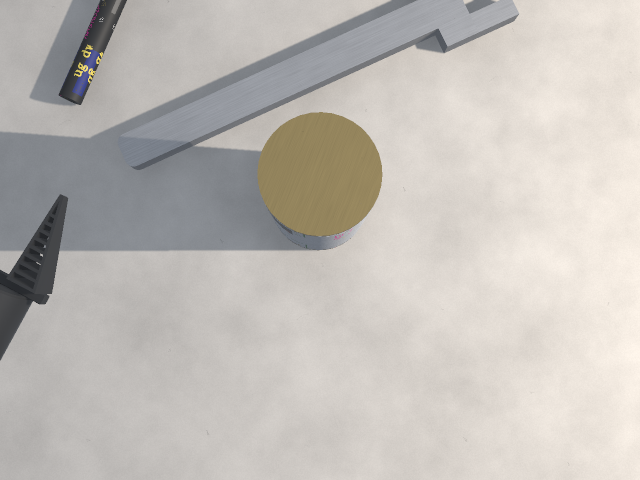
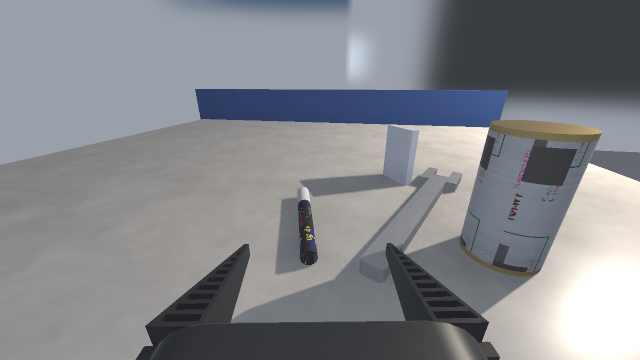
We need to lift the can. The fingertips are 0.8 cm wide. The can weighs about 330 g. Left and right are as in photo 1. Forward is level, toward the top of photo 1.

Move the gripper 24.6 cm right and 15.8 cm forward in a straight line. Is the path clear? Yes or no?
No
